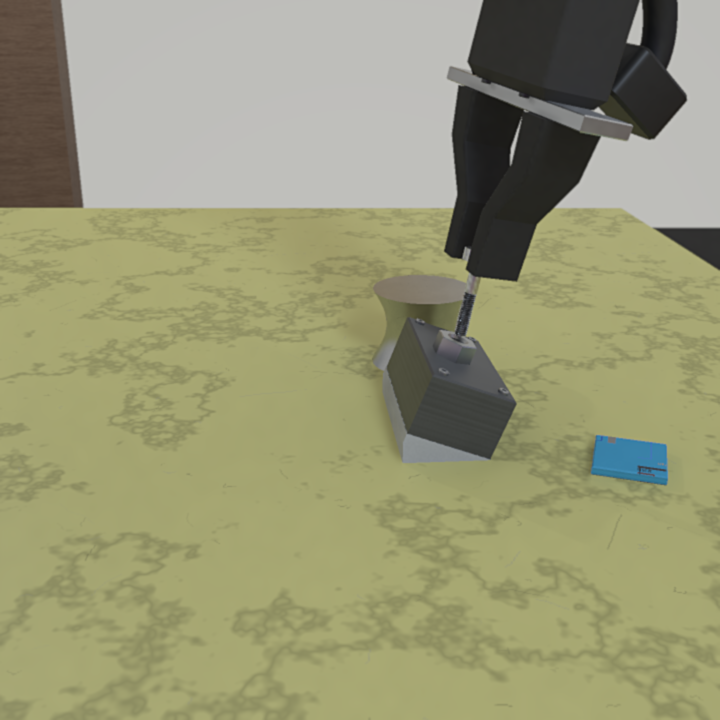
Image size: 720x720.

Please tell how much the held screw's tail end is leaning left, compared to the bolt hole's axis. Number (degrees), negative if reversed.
9
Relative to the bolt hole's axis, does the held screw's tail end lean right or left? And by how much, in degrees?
Left, 9°
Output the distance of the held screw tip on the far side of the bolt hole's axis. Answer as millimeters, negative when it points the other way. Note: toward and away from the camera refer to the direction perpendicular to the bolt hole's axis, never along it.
0.2
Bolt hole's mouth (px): (458, 338)
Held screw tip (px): (459, 335)
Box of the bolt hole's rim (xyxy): [450, 334, 466, 342]
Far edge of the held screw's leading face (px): (460, 333)
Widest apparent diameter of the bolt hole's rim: 17 px
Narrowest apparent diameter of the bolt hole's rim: 4 px
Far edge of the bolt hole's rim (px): (459, 336)
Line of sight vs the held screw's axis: 76°
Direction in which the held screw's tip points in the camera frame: [-0.21, 0.93, 0.29]
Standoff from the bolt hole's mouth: 1.8 mm
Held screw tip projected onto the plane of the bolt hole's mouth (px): (458, 338)
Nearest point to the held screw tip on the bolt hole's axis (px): (459, 335)
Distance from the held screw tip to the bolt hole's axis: 0.2 mm
